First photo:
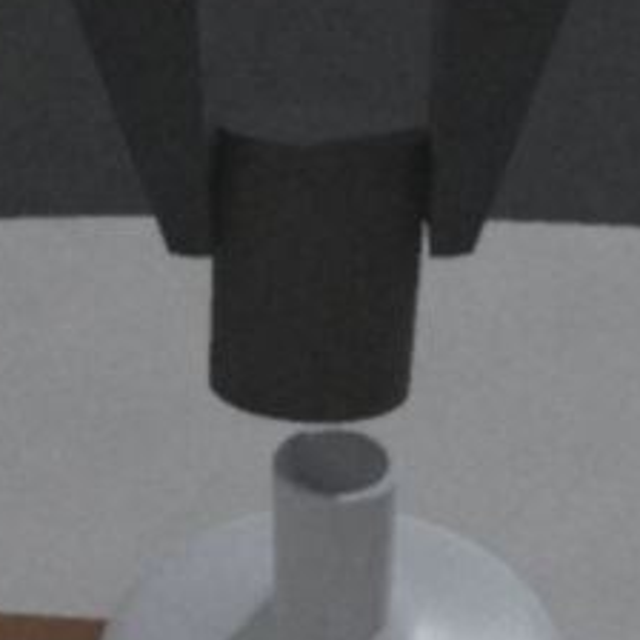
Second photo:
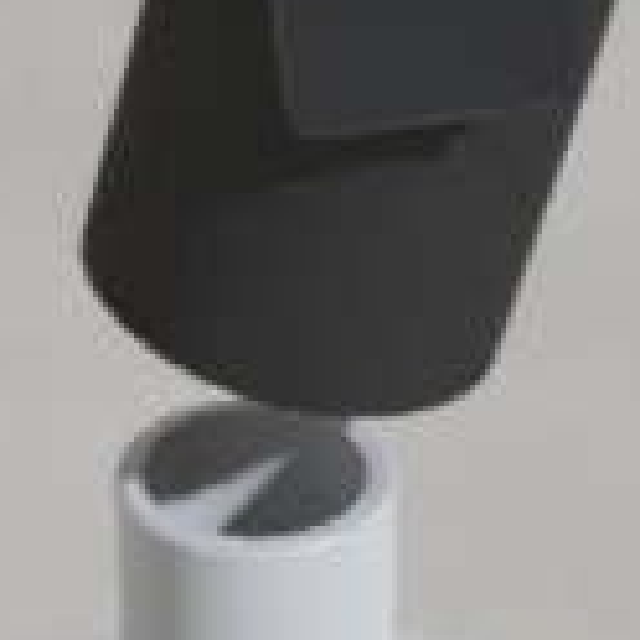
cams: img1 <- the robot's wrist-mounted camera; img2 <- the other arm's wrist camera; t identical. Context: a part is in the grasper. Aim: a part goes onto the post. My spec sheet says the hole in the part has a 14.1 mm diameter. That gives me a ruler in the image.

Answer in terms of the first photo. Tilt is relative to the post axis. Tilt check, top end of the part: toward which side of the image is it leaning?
Right
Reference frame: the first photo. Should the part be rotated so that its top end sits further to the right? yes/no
no
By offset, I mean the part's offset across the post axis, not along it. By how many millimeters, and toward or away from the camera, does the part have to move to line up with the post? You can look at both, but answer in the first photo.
2 mm toward the camera.
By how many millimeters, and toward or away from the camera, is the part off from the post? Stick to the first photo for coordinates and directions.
2 mm away from the camera.
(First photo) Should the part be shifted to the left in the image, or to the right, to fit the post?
It should be shifted to the right.
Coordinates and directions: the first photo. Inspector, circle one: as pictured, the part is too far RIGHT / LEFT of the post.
Left
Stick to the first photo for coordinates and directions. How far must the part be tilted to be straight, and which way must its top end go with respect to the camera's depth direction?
14 degrees, top end toward the camera
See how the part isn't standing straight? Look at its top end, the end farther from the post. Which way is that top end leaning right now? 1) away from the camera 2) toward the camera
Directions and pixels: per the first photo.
1
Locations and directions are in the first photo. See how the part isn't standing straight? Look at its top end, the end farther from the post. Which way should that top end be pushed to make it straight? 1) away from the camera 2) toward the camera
2
